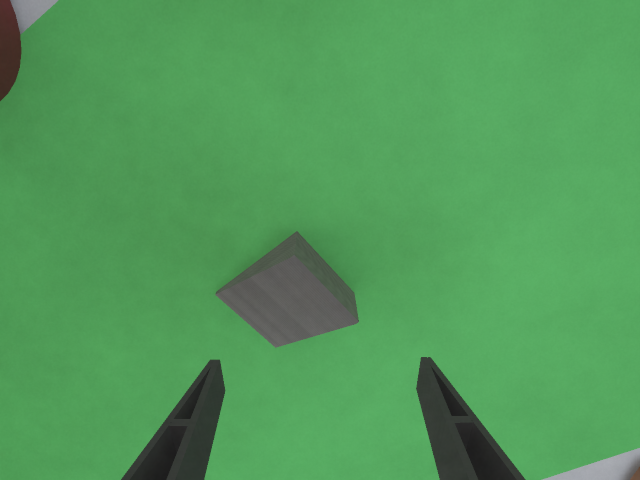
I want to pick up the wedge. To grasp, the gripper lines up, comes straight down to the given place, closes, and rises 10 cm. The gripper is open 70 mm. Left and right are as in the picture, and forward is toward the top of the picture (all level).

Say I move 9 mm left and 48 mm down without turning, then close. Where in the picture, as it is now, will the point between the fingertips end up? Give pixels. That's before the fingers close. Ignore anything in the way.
(299, 296)

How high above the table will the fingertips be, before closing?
13 mm

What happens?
It slips out of the fingers as they lift.
